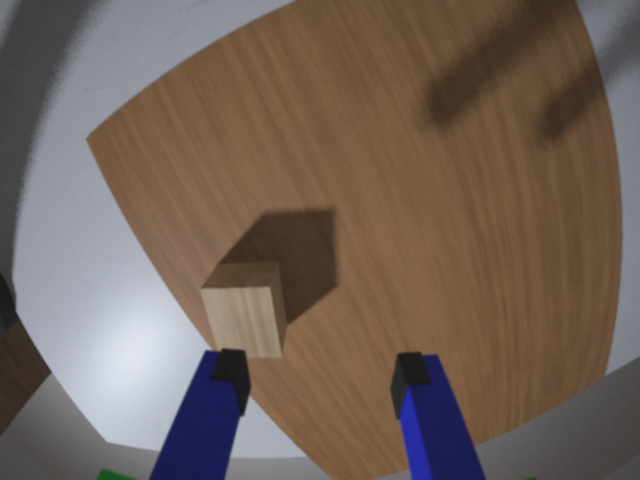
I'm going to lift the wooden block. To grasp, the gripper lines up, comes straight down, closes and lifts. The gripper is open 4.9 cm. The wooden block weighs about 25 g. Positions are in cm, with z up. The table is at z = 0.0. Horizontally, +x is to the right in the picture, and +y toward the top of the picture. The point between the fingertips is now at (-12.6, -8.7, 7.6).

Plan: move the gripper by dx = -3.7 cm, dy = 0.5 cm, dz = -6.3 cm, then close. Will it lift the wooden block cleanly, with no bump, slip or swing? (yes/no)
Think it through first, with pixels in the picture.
Open fingertips: (204, 272) and (297, 275)
Their height above the table: 1.3 cm
Way in: clear.
The fingers overlap it by 1.5 cm from their tips.
Width at the pads: 3.4 cm
Once gripped, the pads press on it head-on.
Weight: about 25 g
Center of mass: (247, 310), 1.9 cm horizontally from the middle of where it's gripped
The pads can hold that.
Answer: yes

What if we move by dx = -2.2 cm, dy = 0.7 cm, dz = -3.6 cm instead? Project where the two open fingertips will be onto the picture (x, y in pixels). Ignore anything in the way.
(214, 294) and (327, 299)

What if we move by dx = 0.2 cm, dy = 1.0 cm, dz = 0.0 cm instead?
(250, 347) and (402, 350)
